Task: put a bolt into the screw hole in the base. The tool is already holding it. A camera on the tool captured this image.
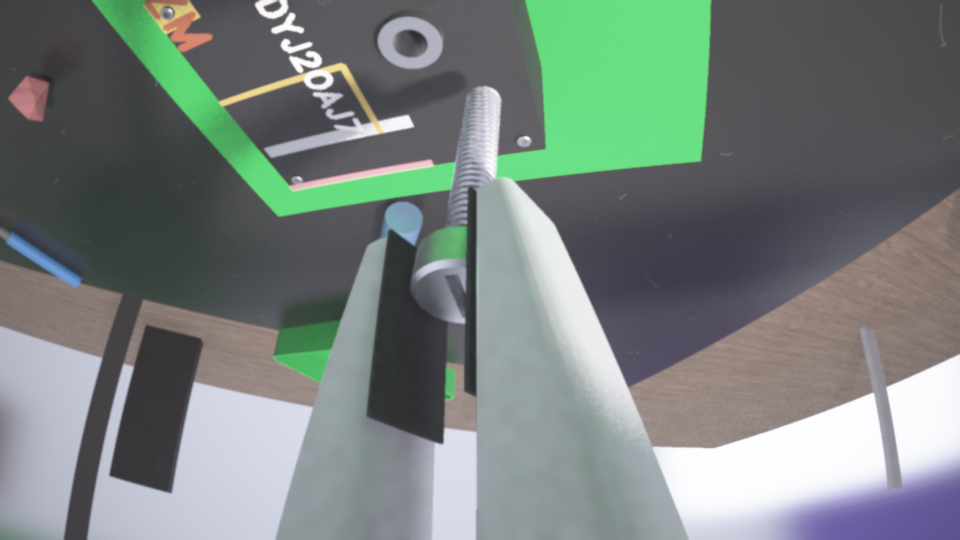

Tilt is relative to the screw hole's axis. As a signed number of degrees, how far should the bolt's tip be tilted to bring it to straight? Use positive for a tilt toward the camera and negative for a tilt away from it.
+10°
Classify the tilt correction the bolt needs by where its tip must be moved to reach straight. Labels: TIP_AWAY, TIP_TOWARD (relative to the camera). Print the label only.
TIP_TOWARD
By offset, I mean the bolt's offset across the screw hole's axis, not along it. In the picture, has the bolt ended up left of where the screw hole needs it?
No
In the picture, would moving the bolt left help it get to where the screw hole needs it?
Yes
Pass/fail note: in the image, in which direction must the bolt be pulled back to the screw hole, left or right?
Left
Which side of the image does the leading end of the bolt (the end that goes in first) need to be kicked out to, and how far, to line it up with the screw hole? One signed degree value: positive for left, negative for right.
3°
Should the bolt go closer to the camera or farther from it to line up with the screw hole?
Closer
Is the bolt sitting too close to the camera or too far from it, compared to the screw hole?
Too far
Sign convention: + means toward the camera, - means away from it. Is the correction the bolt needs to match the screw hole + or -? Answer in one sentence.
The correction is +.
